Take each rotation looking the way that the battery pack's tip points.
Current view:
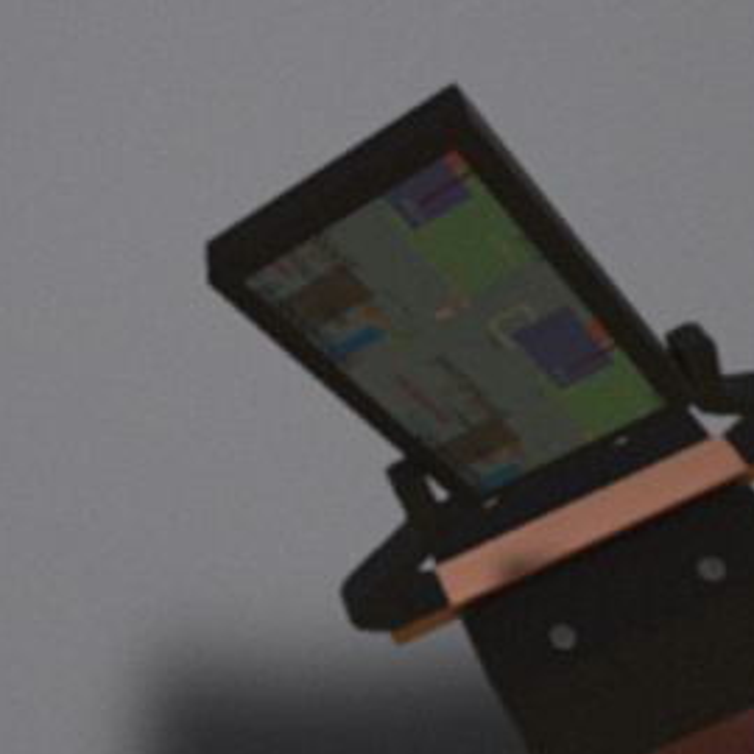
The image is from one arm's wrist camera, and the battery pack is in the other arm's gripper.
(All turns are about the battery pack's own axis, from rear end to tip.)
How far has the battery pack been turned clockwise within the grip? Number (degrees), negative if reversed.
-11
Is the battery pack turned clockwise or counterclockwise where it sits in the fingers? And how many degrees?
11 degrees counterclockwise
